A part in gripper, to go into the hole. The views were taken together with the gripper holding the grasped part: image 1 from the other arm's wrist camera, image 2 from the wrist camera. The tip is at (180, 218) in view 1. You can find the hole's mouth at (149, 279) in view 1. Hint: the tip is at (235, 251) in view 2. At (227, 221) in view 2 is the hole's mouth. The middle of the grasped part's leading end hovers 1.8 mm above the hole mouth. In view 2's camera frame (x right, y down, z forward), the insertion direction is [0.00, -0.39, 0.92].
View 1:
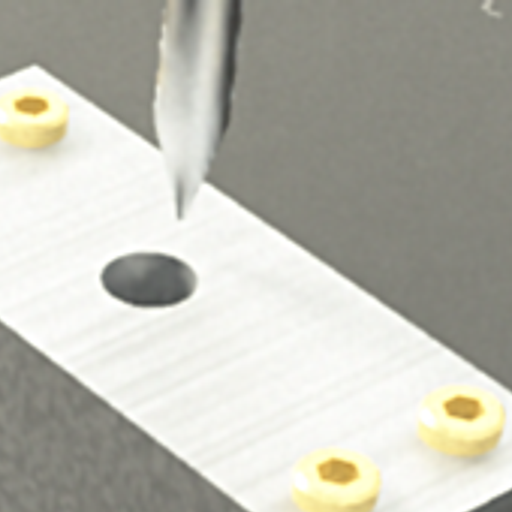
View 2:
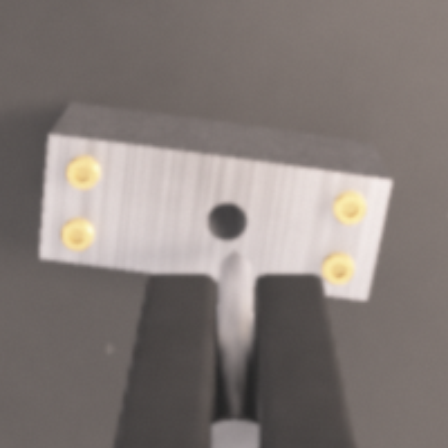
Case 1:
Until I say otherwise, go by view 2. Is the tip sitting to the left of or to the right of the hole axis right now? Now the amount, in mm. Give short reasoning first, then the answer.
Tip at (235, 251), hole at (227, 221)
Gap along the axis ≈ 1.8 mm
Pushed straight in, it lands at (235, 247)
Its miss has a component of 8.2 px right
Scale that way ≈ 6.75 px/mm
Offset = 8.2 / 6.75 = 1.2 mm
Answer: Right, 1.2 mm

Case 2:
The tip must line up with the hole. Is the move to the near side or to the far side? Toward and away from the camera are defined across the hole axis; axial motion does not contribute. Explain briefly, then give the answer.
View 2: tip at (235, 251), hole at (227, 221)
View 1: tip at (180, 218), hole at (149, 279)
Let g be the gap along the axis, d the offset away from view 2's camera, and s the offset to the right in view 2
s ≈ 1.2 mm
In view 2 it looks 4.4 mm out along the axis: 0.34 g + 0.94 d - 0.01 s = 4.4
In view 1 it looks 3.7 mm out along the axis: 0.83 g + 0.43 d + 0.35 s = 3.7
Solving: g = 1.9 mm, d = 4.0 mm
Answer: Near side

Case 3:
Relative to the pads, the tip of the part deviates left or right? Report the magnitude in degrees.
0°
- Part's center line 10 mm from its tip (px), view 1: (197, 66)
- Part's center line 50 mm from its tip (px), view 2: (235, 433)
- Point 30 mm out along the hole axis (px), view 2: (225, 307)
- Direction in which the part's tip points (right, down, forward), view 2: [0.00, -0.39, 0.92]
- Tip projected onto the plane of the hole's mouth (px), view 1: (178, 245)

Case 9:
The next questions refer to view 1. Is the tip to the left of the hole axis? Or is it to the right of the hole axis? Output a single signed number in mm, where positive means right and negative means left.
1.5

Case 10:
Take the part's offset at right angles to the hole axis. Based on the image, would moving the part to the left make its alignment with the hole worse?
No
